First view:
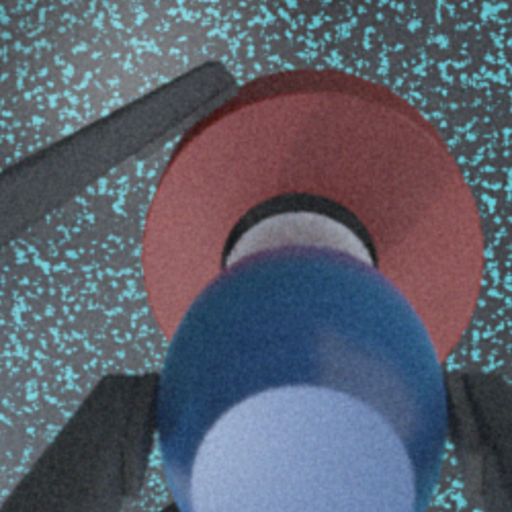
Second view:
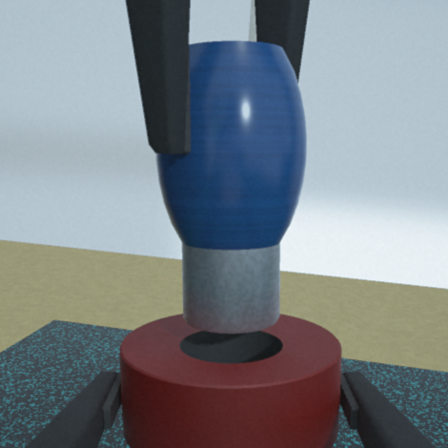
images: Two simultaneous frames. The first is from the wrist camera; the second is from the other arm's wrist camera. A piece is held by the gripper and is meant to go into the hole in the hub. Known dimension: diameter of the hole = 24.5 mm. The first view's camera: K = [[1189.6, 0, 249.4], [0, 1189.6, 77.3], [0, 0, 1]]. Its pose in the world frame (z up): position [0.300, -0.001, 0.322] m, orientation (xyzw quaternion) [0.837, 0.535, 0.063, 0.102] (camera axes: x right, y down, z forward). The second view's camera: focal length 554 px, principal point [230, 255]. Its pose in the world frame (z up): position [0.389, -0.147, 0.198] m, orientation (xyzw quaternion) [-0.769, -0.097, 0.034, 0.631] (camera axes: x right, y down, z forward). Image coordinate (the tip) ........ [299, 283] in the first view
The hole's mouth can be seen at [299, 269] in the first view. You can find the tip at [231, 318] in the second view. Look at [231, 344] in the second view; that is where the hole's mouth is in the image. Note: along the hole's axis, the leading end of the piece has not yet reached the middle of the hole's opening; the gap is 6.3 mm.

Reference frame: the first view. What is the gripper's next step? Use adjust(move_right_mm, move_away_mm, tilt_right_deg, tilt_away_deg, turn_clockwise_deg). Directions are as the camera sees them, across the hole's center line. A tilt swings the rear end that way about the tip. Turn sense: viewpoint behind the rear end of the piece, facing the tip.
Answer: adjust(0.0, 0.0, 0, 0, 0)
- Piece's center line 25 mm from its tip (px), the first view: [300, 350]
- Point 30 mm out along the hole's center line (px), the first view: [300, 346]
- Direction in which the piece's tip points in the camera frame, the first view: [0.04, -0.18, 0.98]
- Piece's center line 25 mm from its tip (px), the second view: [231, 212]
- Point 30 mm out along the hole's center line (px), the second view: [231, 217]
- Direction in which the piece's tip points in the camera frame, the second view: [0.00, 0.98, 0.19]
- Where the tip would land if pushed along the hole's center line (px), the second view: [231, 344]
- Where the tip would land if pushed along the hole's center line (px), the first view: [299, 269]
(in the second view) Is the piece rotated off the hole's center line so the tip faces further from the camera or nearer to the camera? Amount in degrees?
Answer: 0.0 degrees
